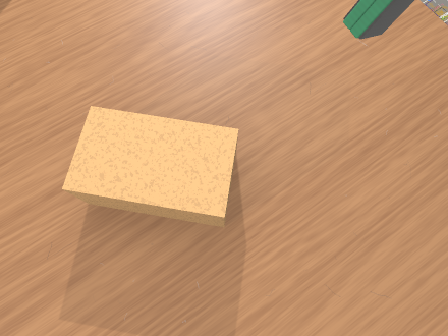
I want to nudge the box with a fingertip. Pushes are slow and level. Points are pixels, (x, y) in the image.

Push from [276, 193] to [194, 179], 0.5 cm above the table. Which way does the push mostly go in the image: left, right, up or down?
left

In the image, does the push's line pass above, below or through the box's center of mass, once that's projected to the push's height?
Through it

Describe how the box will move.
It slides along with almost no turn.
